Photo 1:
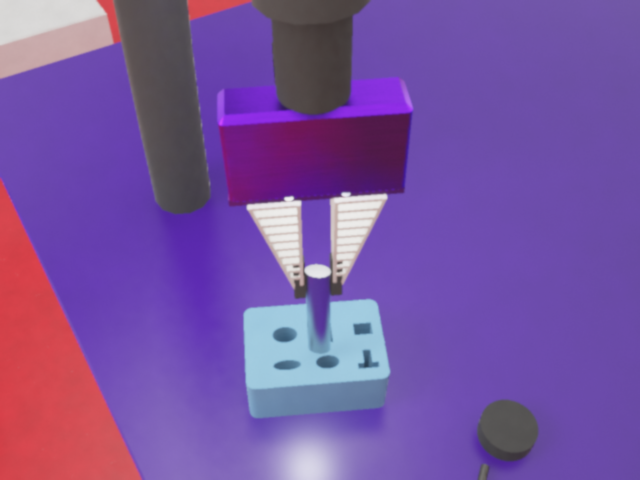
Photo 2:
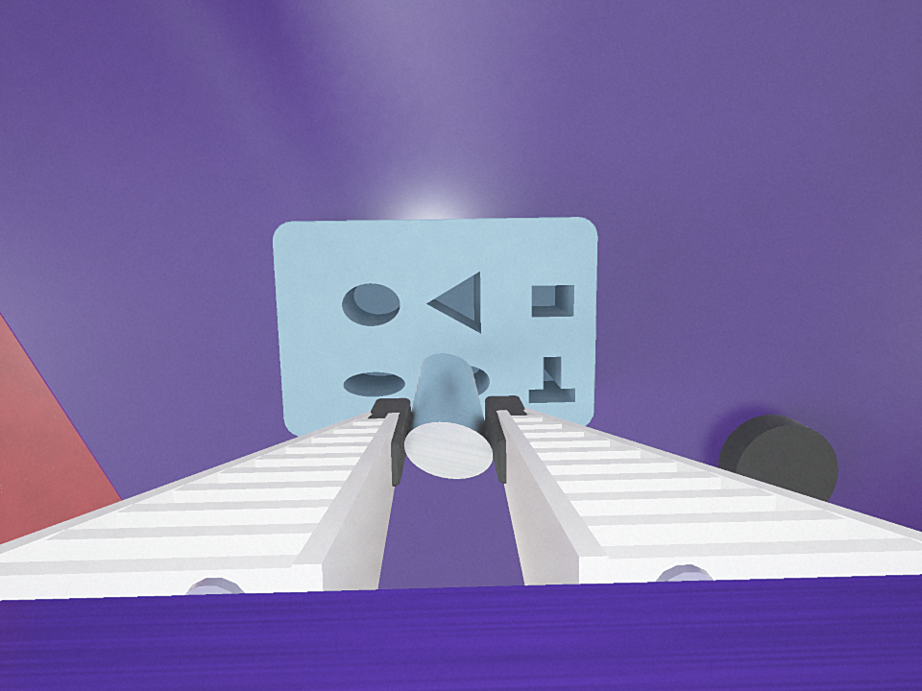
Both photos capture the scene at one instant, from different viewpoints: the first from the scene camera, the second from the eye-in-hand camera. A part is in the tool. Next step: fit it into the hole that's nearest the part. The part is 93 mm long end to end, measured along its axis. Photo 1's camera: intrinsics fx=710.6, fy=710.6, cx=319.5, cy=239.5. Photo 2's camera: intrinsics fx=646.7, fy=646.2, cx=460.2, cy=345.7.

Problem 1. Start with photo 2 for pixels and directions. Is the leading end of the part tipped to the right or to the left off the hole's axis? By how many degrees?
Right, 1 degree

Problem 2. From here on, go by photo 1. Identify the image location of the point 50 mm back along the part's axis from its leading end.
(318, 308)

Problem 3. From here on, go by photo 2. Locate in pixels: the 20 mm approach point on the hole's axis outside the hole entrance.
(466, 395)

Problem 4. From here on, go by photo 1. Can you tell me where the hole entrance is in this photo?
(327, 361)

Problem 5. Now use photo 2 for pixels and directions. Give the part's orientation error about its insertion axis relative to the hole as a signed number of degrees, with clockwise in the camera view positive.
13°

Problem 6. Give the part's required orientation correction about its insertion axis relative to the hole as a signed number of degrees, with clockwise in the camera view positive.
-13°

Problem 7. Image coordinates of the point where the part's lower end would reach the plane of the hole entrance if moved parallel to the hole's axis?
(446, 364)

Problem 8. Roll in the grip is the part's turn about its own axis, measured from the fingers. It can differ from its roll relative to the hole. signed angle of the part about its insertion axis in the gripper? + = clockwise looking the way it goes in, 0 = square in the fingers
+13°

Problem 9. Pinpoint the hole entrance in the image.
(463, 382)

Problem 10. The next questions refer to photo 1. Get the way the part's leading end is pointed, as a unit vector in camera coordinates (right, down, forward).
[0.01, 0.68, 0.73]

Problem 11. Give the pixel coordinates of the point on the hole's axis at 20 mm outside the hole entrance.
(328, 348)

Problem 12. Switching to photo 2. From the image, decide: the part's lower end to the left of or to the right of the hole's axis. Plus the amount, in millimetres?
Left, 6.2 mm

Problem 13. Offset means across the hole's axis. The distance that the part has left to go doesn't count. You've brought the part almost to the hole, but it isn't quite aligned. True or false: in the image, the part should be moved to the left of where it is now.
False

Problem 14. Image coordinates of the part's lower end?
(447, 370)

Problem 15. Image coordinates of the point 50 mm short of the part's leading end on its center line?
(447, 402)

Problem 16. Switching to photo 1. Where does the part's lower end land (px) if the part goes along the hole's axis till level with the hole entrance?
(319, 355)

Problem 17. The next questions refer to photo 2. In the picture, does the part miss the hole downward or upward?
It misses upward in the picture.

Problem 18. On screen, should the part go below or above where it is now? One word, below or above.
below

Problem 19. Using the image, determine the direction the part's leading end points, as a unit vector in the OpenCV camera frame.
[-0.02, -0.14, 0.99]

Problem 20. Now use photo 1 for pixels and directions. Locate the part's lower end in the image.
(319, 347)

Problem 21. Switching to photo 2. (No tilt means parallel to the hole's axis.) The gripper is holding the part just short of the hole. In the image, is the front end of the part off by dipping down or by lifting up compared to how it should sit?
down

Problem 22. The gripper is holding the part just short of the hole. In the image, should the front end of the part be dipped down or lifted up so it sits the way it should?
up
